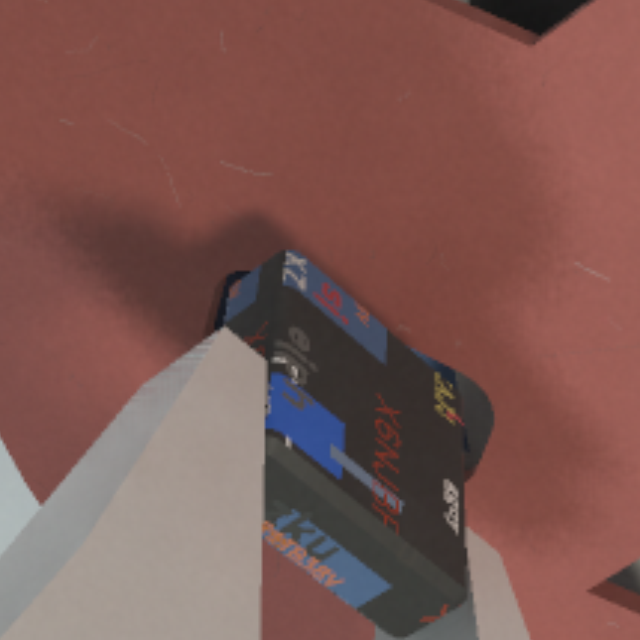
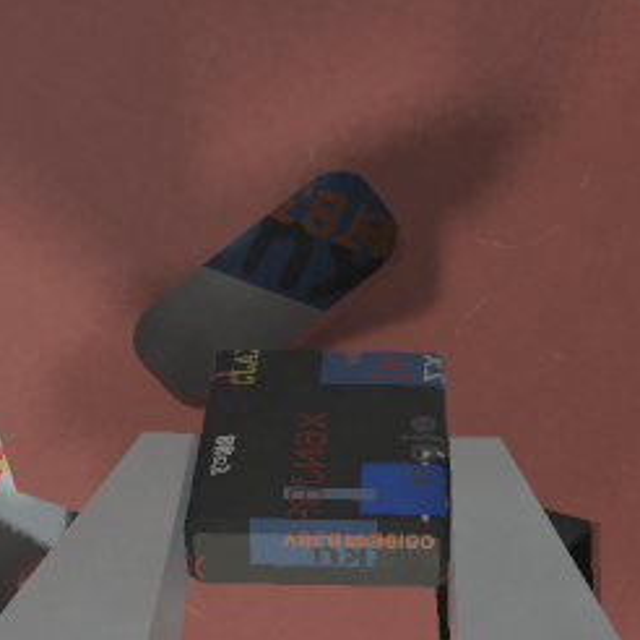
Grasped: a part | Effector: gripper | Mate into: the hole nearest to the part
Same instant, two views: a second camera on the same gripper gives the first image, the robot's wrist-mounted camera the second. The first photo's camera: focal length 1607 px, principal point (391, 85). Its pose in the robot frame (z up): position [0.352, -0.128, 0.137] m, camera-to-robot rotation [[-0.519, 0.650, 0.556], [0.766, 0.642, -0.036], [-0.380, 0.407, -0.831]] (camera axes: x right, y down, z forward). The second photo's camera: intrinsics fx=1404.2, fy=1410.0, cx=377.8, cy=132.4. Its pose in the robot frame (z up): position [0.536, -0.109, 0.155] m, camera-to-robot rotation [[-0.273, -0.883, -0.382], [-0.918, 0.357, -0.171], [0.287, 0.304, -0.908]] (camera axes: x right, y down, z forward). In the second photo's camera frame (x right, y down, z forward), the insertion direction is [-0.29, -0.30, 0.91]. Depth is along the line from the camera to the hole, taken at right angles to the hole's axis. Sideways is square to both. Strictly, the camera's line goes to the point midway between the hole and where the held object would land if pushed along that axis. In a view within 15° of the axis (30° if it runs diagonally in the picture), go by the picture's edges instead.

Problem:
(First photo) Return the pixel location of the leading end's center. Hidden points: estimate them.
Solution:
(348, 341)

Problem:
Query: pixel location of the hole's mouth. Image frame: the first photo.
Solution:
(344, 379)

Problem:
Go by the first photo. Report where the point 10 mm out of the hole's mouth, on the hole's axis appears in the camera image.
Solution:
(302, 437)

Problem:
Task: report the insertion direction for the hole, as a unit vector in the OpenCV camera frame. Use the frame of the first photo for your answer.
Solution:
[0.38, -0.41, 0.83]

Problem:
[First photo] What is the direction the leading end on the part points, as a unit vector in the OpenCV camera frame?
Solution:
[0.02, -0.52, 0.85]

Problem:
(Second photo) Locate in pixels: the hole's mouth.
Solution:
(271, 291)

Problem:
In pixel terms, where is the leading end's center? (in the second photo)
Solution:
(330, 375)

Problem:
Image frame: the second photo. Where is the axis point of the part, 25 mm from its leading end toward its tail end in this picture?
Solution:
(317, 551)

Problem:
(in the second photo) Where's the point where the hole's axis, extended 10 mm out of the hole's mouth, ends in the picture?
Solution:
(292, 330)

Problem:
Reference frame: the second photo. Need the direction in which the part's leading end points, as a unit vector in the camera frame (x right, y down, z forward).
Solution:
[0.02, -0.52, 0.85]

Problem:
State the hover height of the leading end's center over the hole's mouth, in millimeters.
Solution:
5.7 mm

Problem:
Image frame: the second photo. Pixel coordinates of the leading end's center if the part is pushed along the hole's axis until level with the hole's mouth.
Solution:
(317, 352)

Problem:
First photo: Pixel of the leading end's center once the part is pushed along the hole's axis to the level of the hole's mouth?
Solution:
(371, 309)

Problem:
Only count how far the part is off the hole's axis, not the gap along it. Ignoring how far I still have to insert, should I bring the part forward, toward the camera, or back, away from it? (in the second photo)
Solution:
I should bring it forward.

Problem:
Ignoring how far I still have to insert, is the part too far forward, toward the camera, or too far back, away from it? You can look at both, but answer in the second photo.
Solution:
It's too far back.

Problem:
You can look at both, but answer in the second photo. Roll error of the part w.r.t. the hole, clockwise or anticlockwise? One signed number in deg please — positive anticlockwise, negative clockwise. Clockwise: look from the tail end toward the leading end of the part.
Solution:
-33

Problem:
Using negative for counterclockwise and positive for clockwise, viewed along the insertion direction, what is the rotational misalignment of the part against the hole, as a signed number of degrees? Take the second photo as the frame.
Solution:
+33°

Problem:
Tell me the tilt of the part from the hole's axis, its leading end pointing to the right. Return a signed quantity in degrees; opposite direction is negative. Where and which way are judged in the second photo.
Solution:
21

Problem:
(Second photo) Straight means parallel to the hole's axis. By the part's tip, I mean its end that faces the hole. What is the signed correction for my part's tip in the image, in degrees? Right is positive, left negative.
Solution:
-21°
